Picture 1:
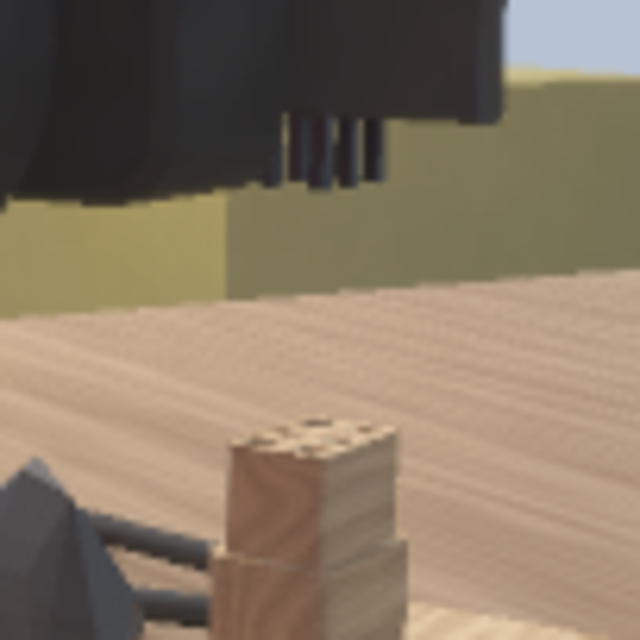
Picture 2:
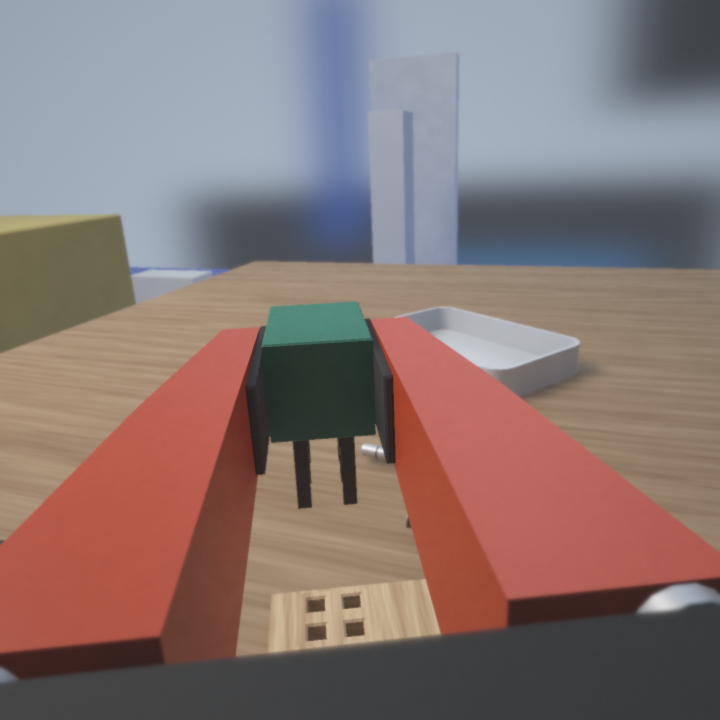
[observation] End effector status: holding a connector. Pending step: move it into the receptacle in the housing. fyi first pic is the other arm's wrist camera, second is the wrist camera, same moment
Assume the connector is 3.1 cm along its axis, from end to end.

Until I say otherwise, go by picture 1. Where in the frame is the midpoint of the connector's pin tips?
(322, 184)

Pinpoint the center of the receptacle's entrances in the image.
(314, 435)

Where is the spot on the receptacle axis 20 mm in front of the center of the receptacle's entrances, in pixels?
(318, 296)

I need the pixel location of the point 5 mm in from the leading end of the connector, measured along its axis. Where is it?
(323, 149)

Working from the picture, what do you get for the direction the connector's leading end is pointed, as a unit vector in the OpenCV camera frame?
[-0.03, 1.00, 0.08]

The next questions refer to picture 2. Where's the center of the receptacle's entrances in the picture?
(336, 629)

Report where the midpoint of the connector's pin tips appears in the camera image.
(326, 479)

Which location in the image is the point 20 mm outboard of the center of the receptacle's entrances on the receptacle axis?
(330, 549)

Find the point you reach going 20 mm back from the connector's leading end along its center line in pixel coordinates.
(319, 381)

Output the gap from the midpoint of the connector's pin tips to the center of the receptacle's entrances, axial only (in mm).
36.0

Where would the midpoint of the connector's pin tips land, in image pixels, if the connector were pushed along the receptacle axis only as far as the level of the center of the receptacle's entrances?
(336, 629)

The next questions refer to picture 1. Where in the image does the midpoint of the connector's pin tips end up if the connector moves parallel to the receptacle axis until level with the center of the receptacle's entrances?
(315, 435)

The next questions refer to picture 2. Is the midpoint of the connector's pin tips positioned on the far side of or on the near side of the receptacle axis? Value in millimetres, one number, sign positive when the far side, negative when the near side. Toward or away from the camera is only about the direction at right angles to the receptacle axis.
0.0
